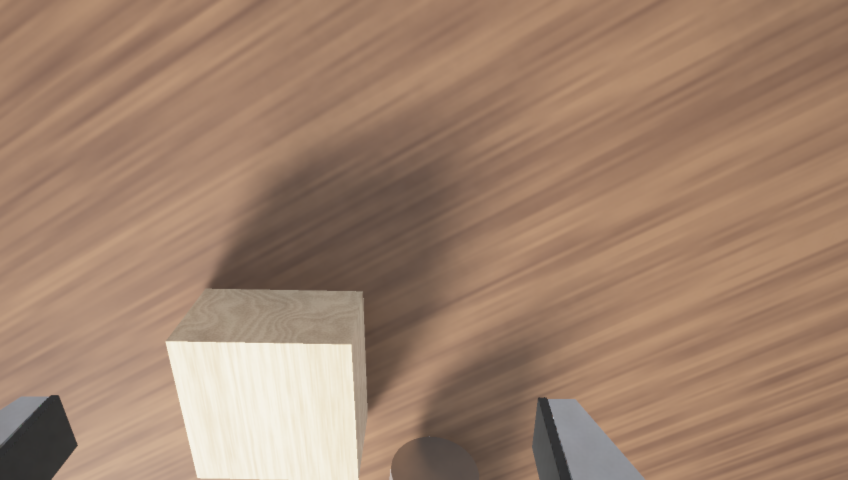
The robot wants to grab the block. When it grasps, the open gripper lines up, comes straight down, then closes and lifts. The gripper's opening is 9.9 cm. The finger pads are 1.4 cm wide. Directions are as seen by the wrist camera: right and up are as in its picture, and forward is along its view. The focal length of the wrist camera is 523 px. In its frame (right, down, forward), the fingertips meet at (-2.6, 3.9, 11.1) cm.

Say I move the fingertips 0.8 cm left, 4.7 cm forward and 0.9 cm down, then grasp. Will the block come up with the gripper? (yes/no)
yes
